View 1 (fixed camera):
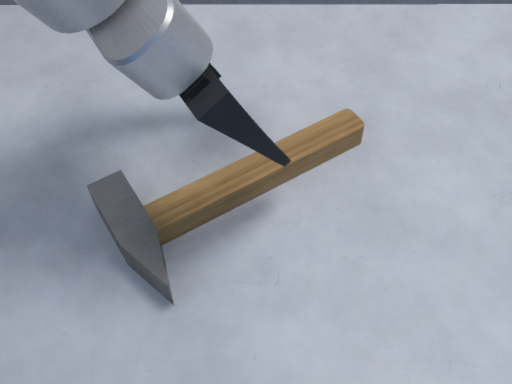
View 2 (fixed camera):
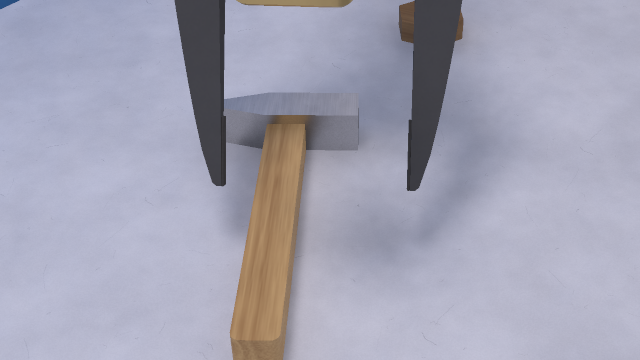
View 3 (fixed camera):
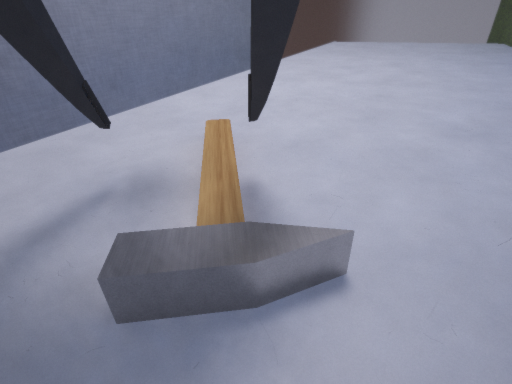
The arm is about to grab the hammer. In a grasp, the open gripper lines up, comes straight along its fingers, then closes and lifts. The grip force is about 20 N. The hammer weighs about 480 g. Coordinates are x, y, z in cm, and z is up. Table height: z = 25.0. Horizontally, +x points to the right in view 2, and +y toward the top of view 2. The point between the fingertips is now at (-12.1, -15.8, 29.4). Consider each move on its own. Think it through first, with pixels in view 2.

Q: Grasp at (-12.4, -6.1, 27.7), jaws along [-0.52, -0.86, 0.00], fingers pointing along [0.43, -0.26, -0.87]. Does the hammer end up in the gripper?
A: Open fingertips: (269, 153) and (349, 79)
Their height above the table: 2.7 cm
Way in: clear.
The fingers overlap it by 0.1 cm from their tips.
They meet a corner or a slope.
That's too steep for friction to hold.
Answer: No.

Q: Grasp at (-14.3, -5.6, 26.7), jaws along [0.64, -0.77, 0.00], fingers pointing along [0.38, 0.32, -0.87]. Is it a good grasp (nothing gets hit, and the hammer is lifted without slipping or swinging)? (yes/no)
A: Open fingertips: (238, 94) and (331, 156)
Their height above the table: 1.7 cm
Way in: clear.
The fingers overlap it by 1.2 cm from their tips.
They meet a corner or a slope.
That's too steep for friction to hold.
Answer: no

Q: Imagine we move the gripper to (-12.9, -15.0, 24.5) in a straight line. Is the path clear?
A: Path of the gripper's tip: (315, 187) to (303, 249)
Height above the table: 4.4 cm to -0.5 cm
After 4.4 cm, a finger hits the table at (219, 239).
Answer: No

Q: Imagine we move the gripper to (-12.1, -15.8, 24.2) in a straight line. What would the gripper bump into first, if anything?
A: Path of the gripper's tip: (315, 187) to (318, 262)
Height above the table: 4.4 cm to -0.8 cm
After 4.3 cm, a finger hits the table at (231, 246).
Answer: The table
